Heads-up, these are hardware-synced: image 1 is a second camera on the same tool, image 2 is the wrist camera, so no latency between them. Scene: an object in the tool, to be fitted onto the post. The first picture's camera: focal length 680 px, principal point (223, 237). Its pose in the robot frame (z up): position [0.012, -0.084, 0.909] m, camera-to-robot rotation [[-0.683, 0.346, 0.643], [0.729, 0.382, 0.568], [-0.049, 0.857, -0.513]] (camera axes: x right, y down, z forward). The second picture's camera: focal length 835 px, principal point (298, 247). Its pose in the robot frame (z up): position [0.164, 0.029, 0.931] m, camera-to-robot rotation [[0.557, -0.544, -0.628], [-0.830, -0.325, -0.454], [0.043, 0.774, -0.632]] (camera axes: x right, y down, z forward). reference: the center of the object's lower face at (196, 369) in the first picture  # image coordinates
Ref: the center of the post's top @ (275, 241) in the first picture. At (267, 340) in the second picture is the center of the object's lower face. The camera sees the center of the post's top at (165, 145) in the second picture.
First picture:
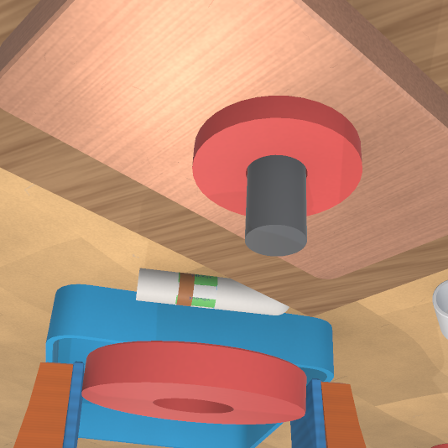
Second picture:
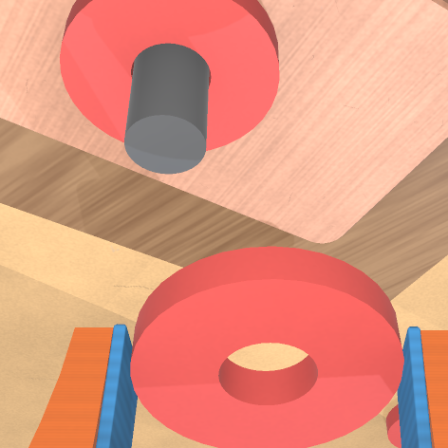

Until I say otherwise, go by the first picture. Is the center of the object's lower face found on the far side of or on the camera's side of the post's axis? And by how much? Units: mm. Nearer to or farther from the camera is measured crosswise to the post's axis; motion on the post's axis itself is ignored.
9.2 mm to the camera's side

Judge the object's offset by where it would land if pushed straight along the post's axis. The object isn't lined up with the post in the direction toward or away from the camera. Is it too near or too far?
Too near

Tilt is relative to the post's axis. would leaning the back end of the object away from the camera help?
no

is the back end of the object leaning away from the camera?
yes

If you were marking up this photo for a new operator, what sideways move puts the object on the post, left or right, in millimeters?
Right, 12.3 mm

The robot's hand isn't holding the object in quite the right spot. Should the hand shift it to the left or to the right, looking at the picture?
It should shift it to the right.

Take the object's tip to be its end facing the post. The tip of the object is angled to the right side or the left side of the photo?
It is angled to the right side.

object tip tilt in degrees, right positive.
2
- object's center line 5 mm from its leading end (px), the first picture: (193, 402)
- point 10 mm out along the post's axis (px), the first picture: (275, 289)
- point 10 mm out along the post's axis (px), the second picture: (161, 197)
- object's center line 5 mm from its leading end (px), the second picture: (268, 371)
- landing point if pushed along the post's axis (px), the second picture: (263, 177)
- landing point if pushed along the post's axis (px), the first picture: (208, 211)

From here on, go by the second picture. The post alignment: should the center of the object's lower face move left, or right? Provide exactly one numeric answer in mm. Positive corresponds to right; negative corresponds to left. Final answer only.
-14.3

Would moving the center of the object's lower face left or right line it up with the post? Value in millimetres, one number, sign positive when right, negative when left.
-14.3
